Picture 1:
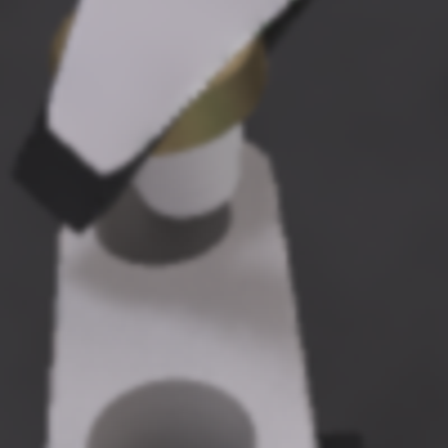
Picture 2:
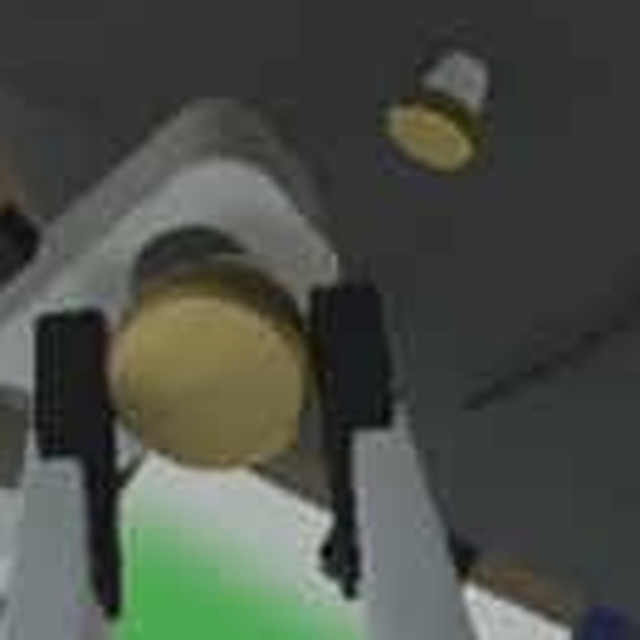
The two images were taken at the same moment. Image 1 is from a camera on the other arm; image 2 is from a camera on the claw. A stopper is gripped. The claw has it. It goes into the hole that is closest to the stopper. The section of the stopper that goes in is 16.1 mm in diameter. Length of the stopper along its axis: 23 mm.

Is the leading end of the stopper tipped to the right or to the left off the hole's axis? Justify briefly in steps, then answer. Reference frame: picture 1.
Leading end at [189, 179]
10 mm back along its center line: [174, 119]
If it were straight, that would be at [183, 111]
The difference has a component of 9.8 px to the left
At about 8.8 px/mm, that's 9.8 / 8.8 = 1.1 mm
Its rear end leans asin(1.1 / 10) = 6° that way, so its leading end points to the right
Answer: right
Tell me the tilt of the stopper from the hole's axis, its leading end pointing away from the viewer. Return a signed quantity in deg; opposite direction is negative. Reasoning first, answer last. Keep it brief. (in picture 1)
Leading end at [189, 179]
10 mm back along its center line: [174, 119]
If it were straight, that would be at [183, 111]
The difference has a component of 6.2 px toward the viewer
At about 4.96 px/mm, that's 6.2 / 4.96 = 1.2 mm
Its rear end leans asin(1.2 / 10) = 7° that way, so its leading end points away from the viewer
Answer: 7
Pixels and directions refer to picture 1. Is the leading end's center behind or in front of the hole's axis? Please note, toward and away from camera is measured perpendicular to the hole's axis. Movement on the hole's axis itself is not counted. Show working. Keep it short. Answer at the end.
Picture 1: leading end at [189, 179], hole at [162, 218]
Picture 2: leading end at [234, 299], hole at [193, 288]
Let g be the gap along the axis, d the offset away from picture 1's camera, and s the offset to the right in picture 1
s ≈ 3.8 mm
In picture 1 it looks 4.3 mm out along the axis: 0.76 g + 0.65 d - 0.01 s = 4.3
In picture 2 it looks 1.3 mm out along the axis: 0.39 g - 0.64 d + 0.66 s = 1.3
Solving: g = 2.7 mm, d = 3.5 mm
Answer: behind
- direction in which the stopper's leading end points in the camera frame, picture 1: [0.18, 0.55, 0.82]
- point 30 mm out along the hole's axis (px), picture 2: [192, 403]
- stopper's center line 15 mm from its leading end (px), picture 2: [216, 352]
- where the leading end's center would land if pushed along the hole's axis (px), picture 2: [234, 290]
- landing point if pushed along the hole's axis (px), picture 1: [191, 196]
